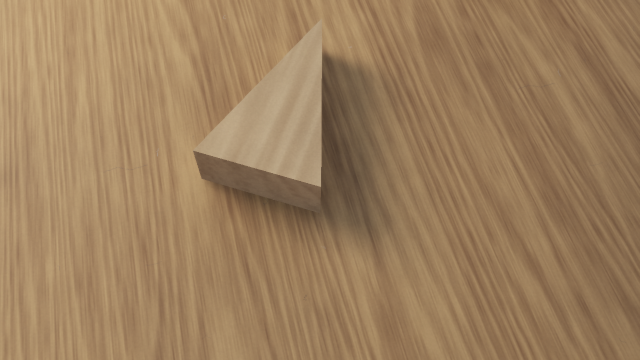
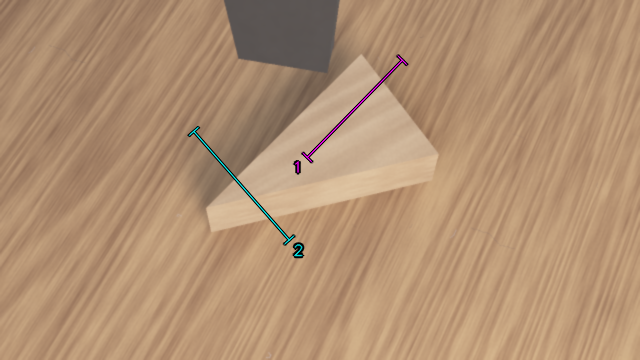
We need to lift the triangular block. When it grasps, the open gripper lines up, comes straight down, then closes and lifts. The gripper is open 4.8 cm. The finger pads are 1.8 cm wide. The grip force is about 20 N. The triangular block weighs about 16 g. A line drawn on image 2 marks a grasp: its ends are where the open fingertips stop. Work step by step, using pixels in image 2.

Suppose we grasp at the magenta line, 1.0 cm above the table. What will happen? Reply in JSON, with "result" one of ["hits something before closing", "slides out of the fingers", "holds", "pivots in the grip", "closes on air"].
Open fingertips: [307, 157] and [402, 60]
Way in: a finger hits the triangular block at [283, 132].
Answer: {"result": "hits something before closing"}
